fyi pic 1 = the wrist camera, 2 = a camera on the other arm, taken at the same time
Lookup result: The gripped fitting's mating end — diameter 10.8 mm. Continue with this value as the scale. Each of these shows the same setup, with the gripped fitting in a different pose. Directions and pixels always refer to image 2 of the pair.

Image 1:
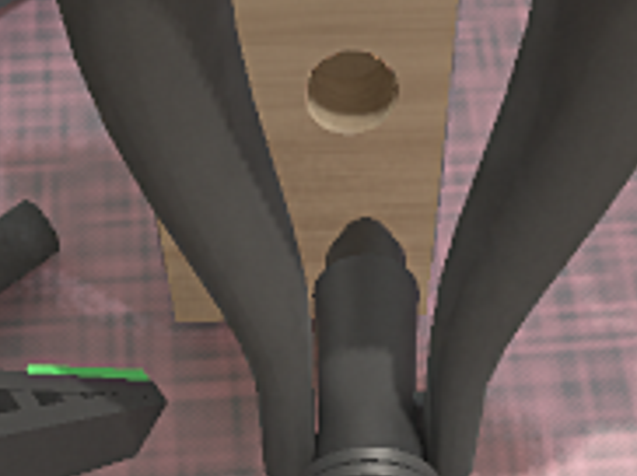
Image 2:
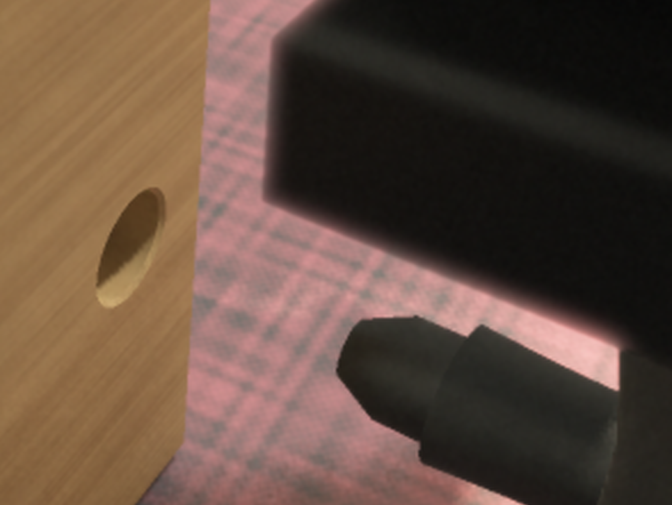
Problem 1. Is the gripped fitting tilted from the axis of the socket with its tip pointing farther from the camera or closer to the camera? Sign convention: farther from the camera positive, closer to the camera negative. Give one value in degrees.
3
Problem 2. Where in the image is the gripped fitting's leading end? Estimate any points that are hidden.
(352, 348)
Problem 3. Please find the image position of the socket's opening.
(132, 247)
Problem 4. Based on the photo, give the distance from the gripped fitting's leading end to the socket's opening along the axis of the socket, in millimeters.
24.5

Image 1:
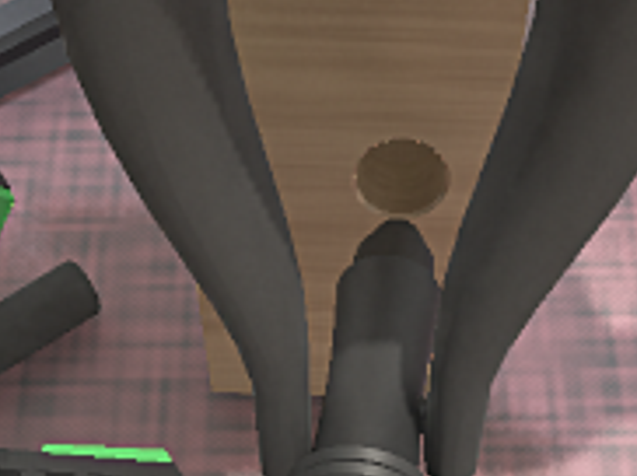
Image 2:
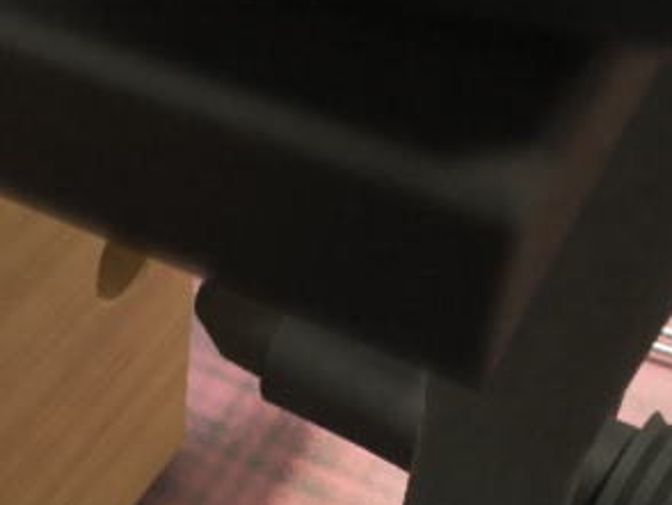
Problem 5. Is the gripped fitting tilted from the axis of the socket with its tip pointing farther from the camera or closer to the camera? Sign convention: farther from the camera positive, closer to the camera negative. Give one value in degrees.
4
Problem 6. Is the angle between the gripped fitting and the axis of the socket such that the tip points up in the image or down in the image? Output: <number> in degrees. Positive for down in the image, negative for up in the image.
-4
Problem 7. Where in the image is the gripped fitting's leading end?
(211, 289)
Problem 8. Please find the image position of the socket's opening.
(132, 247)
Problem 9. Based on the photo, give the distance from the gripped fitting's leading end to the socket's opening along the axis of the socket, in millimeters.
9.6

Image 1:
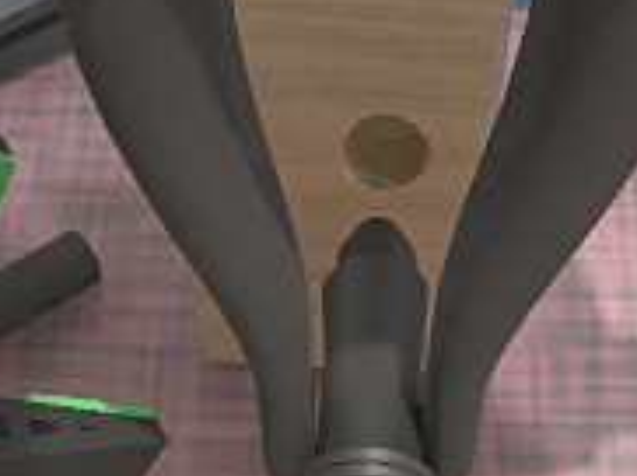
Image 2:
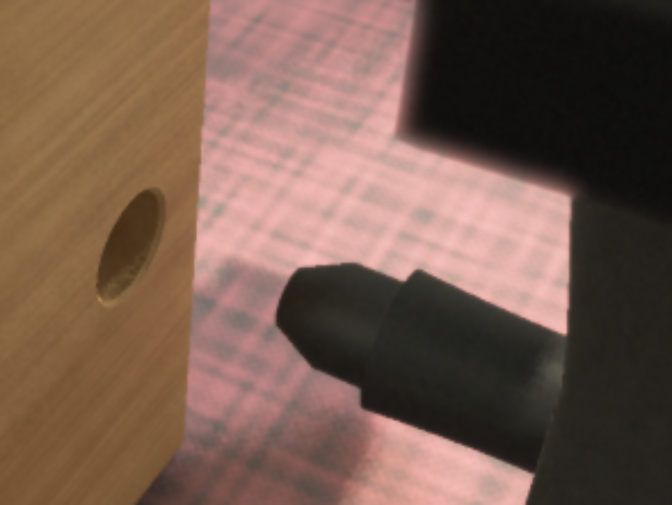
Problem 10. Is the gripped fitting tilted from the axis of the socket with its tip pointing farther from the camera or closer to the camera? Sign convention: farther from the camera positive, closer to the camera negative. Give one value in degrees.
-1
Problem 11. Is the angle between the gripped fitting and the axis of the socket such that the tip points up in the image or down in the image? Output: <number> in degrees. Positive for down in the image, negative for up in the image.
1
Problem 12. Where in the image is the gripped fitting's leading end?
(289, 296)
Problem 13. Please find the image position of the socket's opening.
(132, 247)
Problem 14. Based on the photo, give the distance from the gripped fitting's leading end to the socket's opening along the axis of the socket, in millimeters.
17.8
